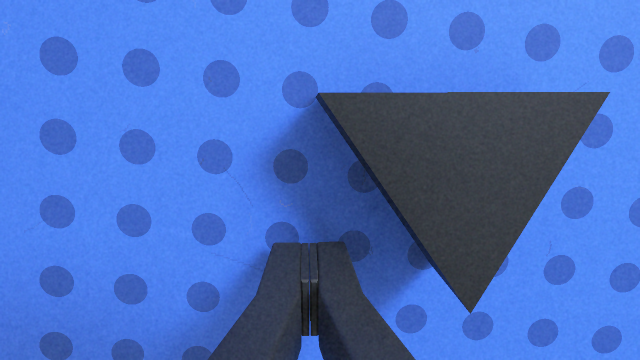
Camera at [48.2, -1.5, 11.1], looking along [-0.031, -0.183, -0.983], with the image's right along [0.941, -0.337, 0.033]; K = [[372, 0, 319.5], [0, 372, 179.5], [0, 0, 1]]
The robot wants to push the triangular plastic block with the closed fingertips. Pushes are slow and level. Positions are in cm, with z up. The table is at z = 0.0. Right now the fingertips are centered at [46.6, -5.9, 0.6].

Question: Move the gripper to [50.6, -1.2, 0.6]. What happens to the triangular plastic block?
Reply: It slides, and turns clockwise by about 40° (seen from above).
